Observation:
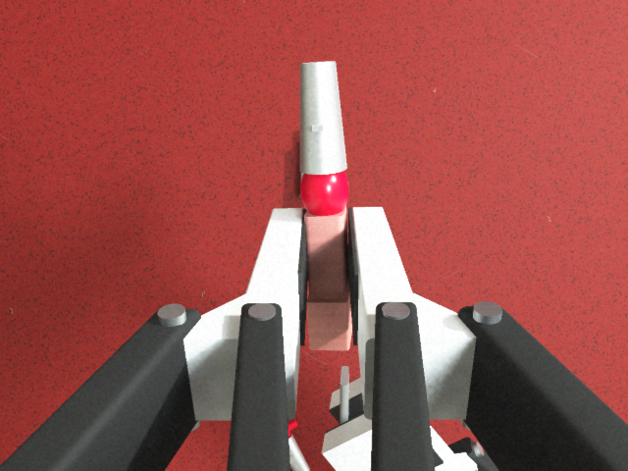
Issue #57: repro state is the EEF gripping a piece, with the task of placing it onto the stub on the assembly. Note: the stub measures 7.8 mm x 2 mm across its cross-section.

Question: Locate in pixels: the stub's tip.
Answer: [344, 375]

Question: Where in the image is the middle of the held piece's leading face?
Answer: [332, 336]

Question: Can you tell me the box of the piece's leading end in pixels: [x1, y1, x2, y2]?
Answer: [309, 322, 353, 351]

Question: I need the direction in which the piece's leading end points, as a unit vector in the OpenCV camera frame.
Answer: [0.06, 0.95, 0.30]

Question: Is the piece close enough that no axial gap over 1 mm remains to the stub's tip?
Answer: No

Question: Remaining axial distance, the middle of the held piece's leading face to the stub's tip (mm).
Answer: 11.9 mm

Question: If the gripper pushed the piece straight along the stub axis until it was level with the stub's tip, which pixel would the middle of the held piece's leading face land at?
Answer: [332, 372]

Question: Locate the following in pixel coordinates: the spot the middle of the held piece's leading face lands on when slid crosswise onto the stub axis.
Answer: [344, 338]

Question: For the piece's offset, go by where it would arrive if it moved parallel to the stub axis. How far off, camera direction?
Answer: 1.0 mm too far from the camera.

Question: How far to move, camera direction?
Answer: 1.0 mm toward the camera.

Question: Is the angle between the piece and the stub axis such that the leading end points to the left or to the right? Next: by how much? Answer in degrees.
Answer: 2 deg right

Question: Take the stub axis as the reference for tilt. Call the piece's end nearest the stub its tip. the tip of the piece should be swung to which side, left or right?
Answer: left

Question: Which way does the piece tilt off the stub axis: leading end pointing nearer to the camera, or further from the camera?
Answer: Nearer

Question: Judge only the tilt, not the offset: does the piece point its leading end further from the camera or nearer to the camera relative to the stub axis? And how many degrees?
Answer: 9 deg nearer

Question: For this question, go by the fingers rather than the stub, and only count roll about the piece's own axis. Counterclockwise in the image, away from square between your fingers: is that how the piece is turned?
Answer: No

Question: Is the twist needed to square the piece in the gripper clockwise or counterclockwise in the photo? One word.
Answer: counterclockwise
